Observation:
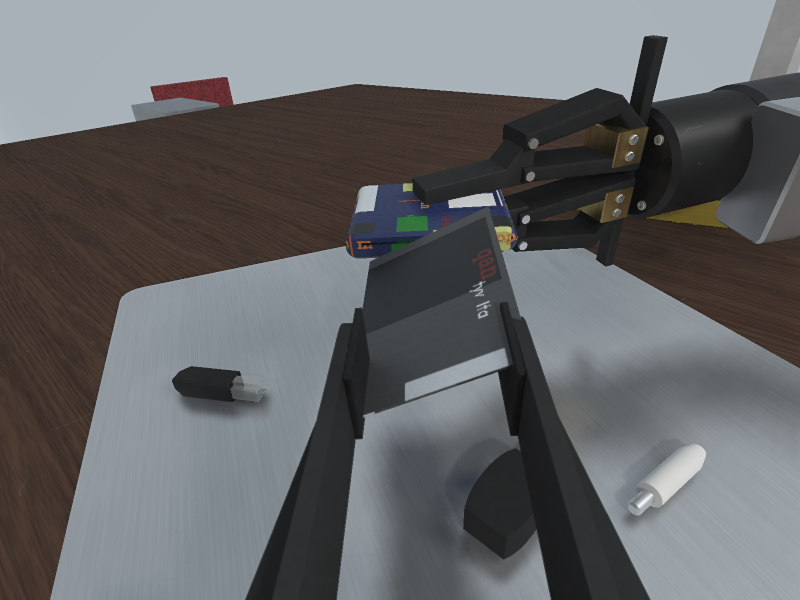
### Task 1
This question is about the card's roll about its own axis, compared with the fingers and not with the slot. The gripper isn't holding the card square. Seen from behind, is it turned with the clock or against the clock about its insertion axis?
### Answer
It's turned against the clock.
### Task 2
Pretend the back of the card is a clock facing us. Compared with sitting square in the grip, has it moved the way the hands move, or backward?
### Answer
It has moved backward, 25°.
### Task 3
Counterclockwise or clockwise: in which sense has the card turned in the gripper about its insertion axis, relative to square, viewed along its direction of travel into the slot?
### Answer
Counterclockwise
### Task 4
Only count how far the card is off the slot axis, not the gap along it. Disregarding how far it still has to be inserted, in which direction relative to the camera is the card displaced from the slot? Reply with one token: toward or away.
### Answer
toward
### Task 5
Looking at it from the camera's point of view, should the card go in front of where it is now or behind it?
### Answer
behind
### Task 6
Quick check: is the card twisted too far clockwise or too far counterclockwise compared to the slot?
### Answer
counterclockwise
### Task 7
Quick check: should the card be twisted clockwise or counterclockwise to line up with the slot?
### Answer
clockwise
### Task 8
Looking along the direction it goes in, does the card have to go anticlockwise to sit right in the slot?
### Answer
No
